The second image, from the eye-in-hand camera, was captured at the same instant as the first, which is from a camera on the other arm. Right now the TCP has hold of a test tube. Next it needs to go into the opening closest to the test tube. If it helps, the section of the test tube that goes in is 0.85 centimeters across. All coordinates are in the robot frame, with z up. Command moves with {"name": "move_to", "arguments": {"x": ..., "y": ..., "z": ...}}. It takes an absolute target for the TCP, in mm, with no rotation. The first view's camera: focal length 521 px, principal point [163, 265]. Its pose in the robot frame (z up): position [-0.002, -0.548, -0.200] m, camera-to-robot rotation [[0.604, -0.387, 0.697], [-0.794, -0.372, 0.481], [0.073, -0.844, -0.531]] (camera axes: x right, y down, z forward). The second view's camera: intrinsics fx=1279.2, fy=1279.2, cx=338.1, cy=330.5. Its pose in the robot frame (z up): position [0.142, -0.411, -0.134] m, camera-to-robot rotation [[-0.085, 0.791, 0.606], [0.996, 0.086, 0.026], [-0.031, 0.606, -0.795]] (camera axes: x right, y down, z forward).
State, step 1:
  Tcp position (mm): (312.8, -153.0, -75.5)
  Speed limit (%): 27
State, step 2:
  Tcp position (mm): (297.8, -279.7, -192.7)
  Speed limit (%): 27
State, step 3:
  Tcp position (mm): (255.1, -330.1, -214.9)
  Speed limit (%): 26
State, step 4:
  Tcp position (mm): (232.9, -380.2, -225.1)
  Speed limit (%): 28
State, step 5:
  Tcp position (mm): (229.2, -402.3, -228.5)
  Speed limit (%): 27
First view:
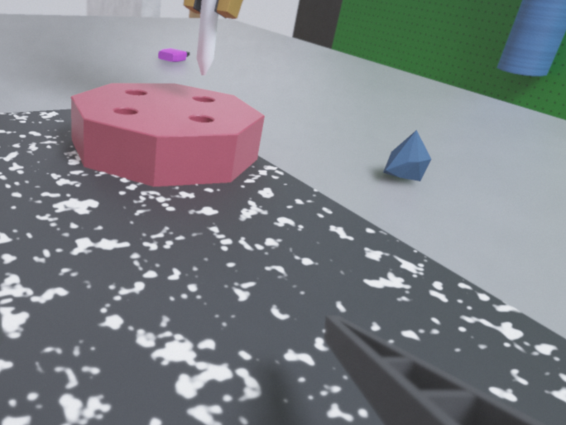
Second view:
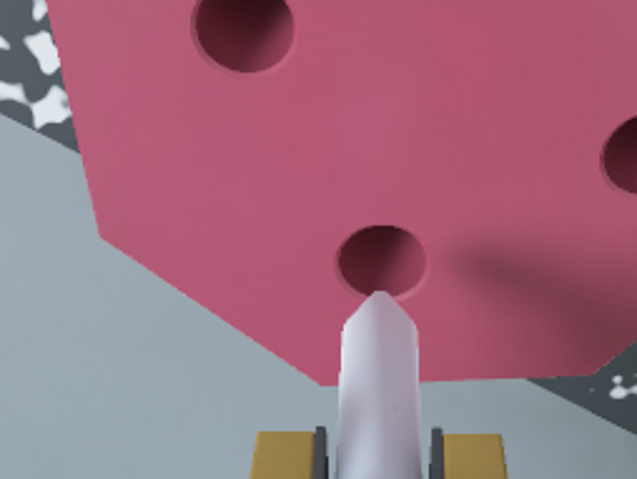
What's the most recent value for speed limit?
27%

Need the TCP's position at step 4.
(232.9, -380.2, -225.1)

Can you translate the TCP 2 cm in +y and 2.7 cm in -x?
{"name": "move_to", "arguments": {"x": 202.2, "y": -382.3, "z": -228.5}}

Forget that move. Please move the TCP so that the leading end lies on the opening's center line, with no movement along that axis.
{"name": "move_to", "arguments": {"x": 233.1, "y": -401.7, "z": -228.5}}
